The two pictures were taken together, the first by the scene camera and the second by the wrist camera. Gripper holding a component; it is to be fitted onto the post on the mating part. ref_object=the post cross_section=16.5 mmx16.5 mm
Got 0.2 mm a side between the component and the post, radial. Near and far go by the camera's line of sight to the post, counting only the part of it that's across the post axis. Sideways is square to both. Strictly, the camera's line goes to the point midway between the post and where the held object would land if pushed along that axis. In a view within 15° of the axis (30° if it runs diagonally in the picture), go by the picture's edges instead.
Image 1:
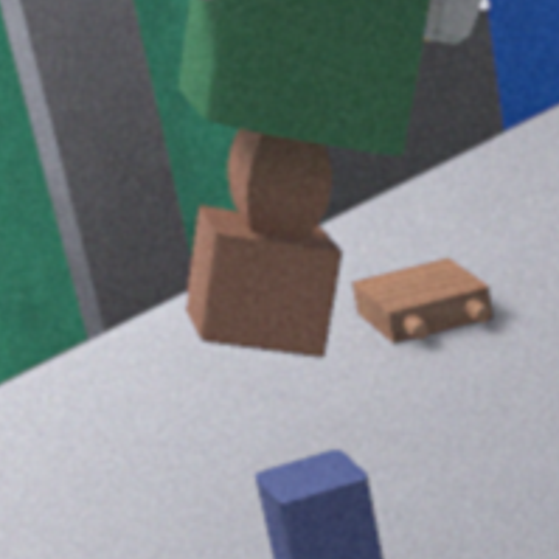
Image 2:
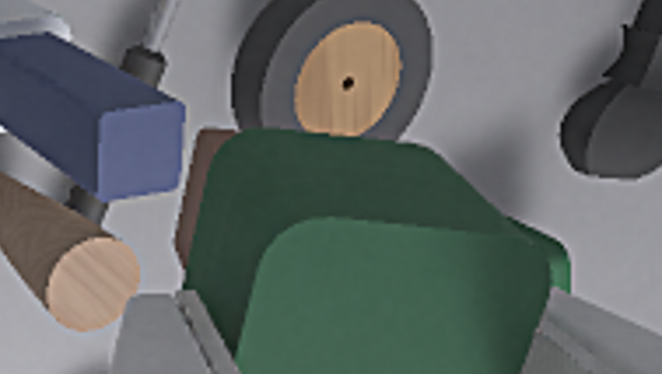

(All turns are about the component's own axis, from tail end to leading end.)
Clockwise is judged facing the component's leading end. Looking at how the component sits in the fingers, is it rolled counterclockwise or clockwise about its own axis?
Counterclockwise
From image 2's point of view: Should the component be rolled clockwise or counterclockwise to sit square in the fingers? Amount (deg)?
8.3° counterclockwise
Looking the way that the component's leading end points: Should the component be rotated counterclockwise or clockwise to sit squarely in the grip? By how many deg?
8.3° counterclockwise
